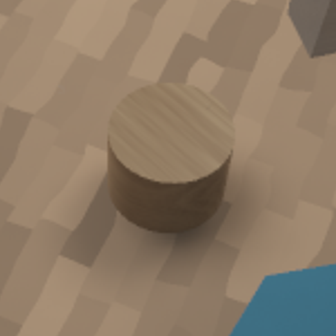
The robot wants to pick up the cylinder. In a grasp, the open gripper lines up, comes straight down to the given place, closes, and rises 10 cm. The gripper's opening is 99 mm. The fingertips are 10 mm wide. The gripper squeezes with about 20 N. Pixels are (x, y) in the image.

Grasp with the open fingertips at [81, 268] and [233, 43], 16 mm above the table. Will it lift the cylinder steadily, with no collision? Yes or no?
Yes
